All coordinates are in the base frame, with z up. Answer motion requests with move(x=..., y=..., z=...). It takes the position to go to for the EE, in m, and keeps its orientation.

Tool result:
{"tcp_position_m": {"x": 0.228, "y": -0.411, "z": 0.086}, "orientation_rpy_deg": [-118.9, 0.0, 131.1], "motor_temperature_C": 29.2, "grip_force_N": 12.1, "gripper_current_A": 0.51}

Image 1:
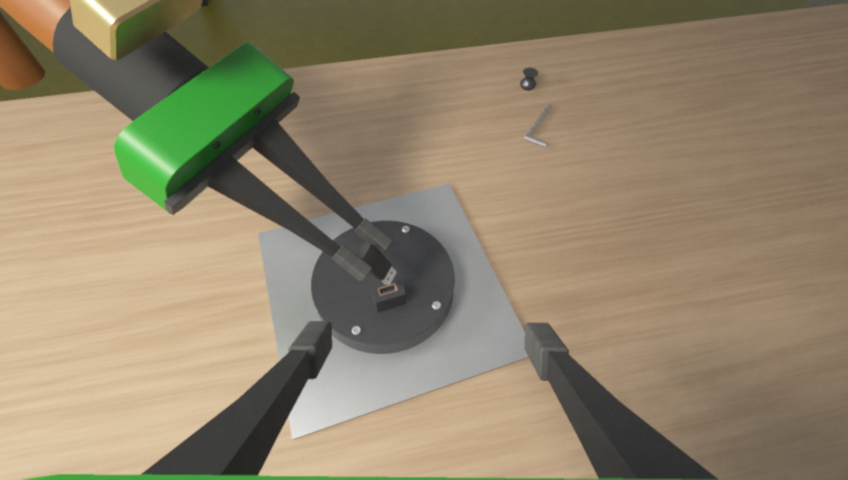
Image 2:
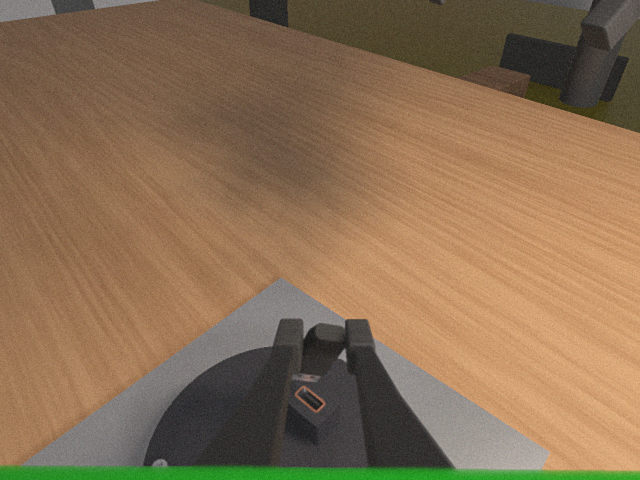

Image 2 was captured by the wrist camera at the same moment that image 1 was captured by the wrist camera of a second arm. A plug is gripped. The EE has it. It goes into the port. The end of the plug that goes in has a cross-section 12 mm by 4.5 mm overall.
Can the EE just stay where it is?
move(x=0.228, y=-0.411, z=0.086)
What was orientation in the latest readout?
[-118.9, 0.0, 131.1]
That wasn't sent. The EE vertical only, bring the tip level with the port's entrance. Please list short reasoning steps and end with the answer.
Now at {"x": 0.228, "y": -0.411, "z": 0.086}
Move by {"x": 0.000, "y": 0.000, "z": -0.015}
x: 0.228 + 0.000 = 0.228
y: -0.411 + 0.000 = -0.411
z: 0.086 - 0.015 = 0.071
Answer: move(x=0.228, y=-0.411, z=0.071)
